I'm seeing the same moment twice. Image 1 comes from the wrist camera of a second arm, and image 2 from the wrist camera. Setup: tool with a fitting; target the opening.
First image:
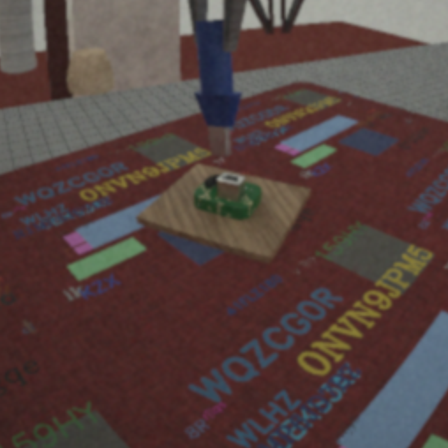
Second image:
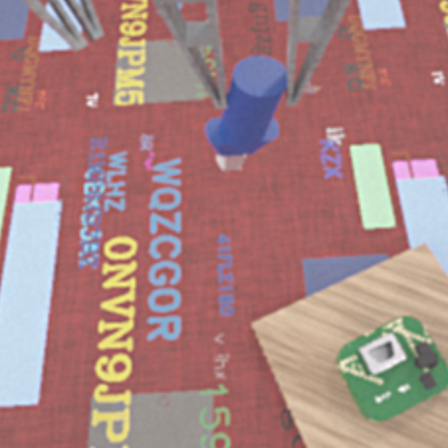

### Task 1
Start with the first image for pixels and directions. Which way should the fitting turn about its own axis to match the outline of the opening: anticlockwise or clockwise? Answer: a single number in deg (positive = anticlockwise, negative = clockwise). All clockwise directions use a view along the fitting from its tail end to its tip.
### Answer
14.6
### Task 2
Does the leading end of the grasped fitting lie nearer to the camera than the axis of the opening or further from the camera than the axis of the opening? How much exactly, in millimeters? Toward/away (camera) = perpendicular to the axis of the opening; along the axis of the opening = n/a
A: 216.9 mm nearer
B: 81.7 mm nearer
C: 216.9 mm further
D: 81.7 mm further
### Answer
B
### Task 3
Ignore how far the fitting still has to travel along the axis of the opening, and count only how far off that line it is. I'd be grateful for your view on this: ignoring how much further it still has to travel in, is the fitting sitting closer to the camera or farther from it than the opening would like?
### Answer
closer
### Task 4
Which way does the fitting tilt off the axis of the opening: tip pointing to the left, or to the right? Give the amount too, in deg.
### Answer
5.1° right
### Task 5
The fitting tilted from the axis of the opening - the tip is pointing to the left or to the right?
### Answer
right
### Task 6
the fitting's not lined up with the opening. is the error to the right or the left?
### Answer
to the left
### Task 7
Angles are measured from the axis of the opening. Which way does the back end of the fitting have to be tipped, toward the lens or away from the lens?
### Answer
Toward the lens
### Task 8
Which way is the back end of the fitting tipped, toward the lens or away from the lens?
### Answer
Away from the lens
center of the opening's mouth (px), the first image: (231, 178)
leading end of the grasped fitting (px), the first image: (222, 154)
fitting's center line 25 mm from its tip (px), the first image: (217, 97)
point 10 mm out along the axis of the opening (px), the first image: (231, 164)
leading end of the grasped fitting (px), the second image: (230, 164)
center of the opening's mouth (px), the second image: (383, 352)
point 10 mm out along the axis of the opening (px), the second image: (388, 349)
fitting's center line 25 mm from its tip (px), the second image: (241, 132)
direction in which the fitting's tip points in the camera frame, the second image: [-0.15, 0.42, 0.90]
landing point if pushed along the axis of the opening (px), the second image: (237, 222)
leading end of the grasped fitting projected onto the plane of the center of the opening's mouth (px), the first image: (223, 258)
